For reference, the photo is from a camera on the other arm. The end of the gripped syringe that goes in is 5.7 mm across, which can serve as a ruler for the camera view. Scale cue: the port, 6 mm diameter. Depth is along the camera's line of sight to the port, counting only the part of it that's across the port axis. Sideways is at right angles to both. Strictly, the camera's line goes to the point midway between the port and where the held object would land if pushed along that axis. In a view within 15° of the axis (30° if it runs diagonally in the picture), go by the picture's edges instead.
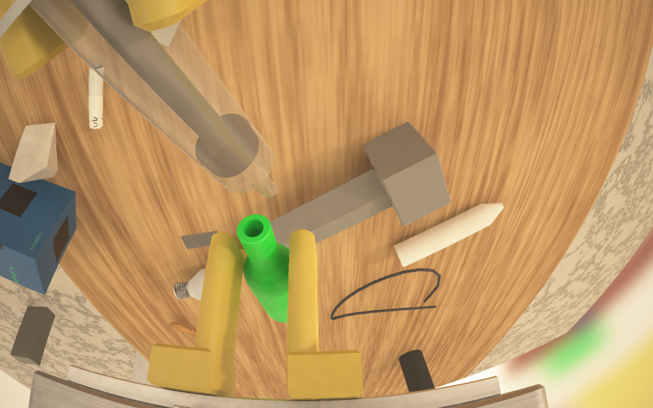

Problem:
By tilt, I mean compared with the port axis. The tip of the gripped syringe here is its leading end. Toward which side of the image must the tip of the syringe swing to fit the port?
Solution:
Left
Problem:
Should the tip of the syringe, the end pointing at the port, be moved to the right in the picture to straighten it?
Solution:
No
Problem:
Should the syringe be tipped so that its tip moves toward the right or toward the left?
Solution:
Its tip should move toward the left.
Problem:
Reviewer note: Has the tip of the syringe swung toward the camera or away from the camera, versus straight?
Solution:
The tip has swung 7.9° away from the camera.
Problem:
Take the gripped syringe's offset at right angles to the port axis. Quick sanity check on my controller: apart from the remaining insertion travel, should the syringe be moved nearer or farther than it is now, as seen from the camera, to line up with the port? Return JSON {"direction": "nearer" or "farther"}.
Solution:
{"direction": "nearer"}
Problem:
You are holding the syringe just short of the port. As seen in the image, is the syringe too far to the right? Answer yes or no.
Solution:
Yes
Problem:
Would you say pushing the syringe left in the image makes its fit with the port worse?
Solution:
No
